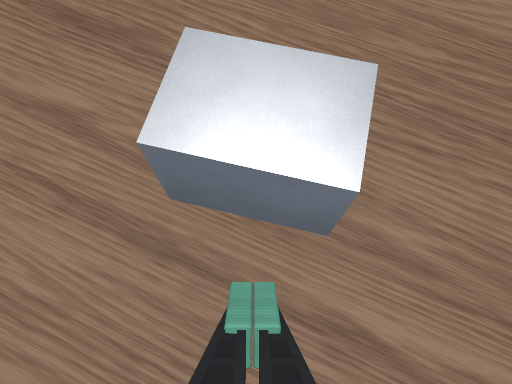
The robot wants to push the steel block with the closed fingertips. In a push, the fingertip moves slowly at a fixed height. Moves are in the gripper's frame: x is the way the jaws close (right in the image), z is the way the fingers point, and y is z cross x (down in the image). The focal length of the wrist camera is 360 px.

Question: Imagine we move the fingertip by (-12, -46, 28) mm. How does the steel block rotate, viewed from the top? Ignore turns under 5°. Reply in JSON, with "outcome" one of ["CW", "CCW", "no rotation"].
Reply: {"outcome": "CW"}

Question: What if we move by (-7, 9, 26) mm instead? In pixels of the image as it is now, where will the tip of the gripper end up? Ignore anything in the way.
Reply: (234, 288)

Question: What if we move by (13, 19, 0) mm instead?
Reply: (294, 354)

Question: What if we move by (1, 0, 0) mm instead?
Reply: (256, 298)

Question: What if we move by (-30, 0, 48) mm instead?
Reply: (185, 248)
